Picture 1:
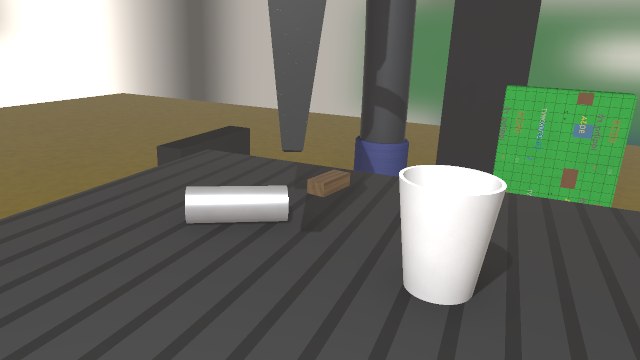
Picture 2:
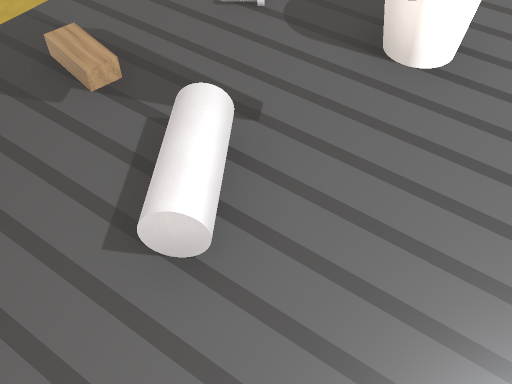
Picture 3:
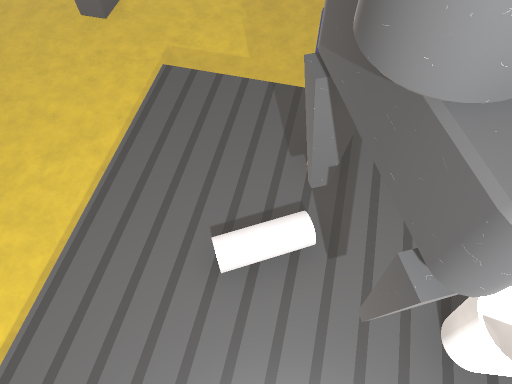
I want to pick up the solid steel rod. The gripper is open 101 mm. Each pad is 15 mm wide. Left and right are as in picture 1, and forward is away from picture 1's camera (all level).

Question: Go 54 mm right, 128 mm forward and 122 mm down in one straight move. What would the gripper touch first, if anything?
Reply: The block
